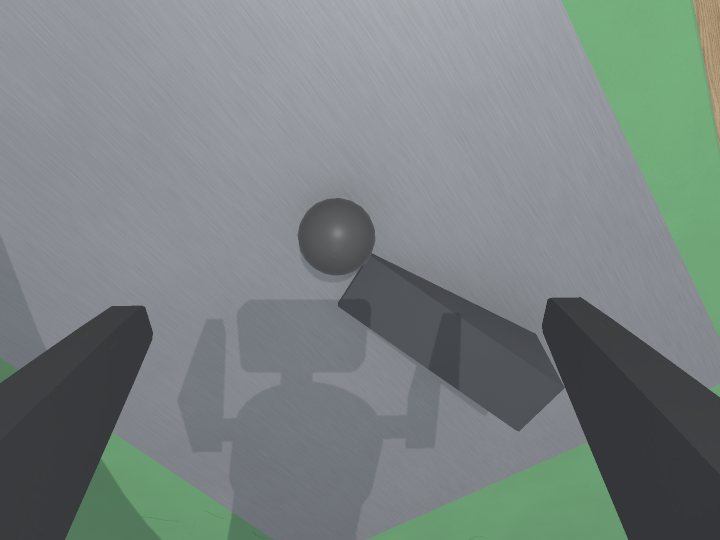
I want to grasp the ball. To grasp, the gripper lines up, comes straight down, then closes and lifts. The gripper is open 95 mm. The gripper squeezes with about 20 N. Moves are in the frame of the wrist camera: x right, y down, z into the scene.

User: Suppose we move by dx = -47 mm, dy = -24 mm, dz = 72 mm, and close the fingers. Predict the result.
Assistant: A finger hits the ball on the way in.

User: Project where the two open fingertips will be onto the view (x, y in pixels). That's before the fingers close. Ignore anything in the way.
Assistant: (111, 240) and (352, 235)

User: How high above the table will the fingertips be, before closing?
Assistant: 20 mm

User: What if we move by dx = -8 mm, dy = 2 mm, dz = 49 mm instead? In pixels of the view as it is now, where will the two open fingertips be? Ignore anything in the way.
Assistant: (189, 310) and (464, 305)

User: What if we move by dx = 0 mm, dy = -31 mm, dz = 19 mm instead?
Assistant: (179, 202) and (517, 196)

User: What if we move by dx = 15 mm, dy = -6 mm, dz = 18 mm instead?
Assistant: (230, 291) and (571, 284)

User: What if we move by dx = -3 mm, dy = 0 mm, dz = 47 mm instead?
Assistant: (202, 305) and (480, 299)
